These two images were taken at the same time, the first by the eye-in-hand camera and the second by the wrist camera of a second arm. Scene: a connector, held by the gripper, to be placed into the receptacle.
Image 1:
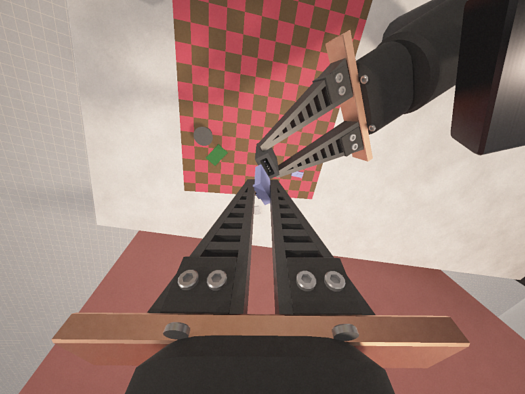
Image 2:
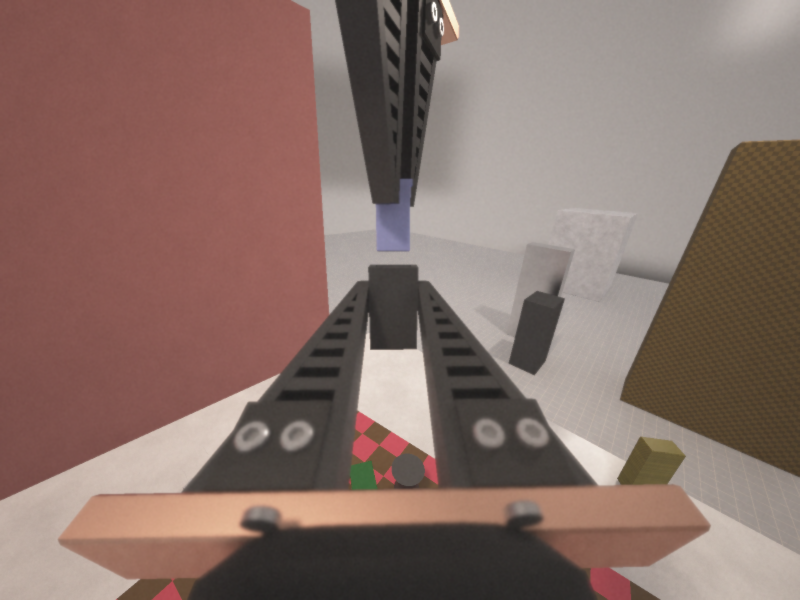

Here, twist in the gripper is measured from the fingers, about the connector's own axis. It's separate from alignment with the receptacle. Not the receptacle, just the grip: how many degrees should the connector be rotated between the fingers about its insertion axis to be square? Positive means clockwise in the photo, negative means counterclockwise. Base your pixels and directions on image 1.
29°

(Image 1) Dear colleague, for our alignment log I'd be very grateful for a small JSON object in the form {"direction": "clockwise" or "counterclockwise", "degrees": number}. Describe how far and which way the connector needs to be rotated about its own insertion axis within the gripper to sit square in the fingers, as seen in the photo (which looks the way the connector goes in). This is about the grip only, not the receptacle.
{"direction": "clockwise", "degrees": 29}

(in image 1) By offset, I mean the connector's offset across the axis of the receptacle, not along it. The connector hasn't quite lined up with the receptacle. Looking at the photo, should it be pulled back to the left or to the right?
It should be pulled back to the right.

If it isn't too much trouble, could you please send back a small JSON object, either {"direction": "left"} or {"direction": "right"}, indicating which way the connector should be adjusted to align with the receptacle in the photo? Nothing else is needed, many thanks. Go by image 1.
{"direction": "right"}

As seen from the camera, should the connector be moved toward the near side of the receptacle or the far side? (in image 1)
near

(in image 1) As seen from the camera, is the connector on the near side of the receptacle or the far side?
far

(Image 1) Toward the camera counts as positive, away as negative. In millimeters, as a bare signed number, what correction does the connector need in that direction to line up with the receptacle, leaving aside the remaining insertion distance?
1.7
